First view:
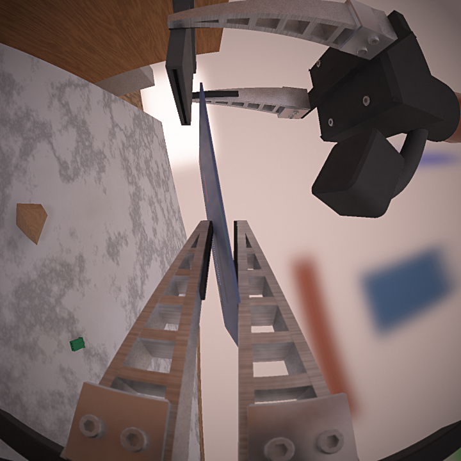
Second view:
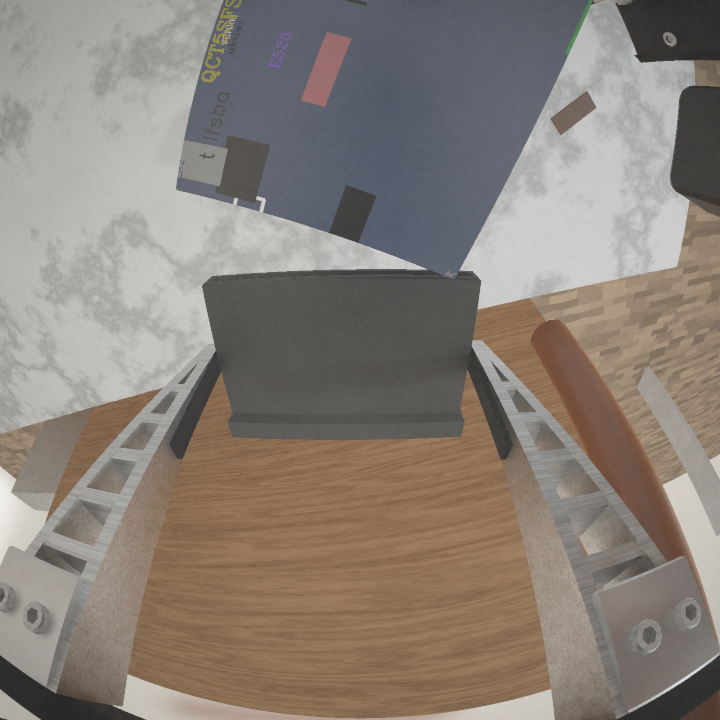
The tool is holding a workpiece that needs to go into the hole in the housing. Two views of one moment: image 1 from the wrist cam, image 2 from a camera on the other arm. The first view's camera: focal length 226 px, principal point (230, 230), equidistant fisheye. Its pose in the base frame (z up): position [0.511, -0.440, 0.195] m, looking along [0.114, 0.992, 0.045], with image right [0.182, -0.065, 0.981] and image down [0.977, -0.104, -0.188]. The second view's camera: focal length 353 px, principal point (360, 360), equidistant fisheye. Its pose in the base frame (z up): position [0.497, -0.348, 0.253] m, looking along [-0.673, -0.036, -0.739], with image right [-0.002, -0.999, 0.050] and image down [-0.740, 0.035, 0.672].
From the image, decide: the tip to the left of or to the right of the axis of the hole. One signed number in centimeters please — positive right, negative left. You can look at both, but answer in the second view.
-0.45
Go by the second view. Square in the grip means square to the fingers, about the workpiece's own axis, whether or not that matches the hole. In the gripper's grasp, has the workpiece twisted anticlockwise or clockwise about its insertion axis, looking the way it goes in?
Clockwise
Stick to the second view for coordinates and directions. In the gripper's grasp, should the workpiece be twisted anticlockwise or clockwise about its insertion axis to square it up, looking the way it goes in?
Anticlockwise
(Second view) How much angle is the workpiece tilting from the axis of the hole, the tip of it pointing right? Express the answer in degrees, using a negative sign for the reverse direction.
-20
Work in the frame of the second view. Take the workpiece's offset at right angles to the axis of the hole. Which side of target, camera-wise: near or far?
Near.
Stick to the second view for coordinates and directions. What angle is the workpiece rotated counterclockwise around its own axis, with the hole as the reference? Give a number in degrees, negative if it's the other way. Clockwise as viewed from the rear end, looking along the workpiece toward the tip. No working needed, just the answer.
-2
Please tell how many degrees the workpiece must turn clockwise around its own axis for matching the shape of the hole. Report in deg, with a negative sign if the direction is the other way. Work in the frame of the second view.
-2
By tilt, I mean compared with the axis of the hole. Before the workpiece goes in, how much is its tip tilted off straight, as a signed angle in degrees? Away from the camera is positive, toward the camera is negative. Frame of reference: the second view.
+10°
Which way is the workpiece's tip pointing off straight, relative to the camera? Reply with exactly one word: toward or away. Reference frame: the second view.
away
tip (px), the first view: (199, 129)
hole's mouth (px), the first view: (181, 103)
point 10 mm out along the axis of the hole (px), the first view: (180, 123)
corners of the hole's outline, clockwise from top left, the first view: (172, 71), (176, 71), (187, 124), (184, 124)
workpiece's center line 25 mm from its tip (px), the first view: (206, 177)
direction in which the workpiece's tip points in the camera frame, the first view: [-0.17, -0.96, 0.23]
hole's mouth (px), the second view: (338, 272)
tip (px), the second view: (313, 227)
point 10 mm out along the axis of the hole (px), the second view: (337, 225)
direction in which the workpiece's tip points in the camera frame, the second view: [-0.34, 0.72, 0.60]
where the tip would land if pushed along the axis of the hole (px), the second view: (316, 287)
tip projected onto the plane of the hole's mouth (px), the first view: (200, 106)
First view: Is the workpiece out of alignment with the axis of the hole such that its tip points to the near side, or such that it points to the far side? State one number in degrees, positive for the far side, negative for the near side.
21
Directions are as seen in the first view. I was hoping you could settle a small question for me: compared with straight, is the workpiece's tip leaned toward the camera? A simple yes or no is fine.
No
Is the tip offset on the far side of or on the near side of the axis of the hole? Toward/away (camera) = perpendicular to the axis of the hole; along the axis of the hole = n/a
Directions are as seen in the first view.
far side
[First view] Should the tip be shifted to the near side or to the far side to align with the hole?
near side
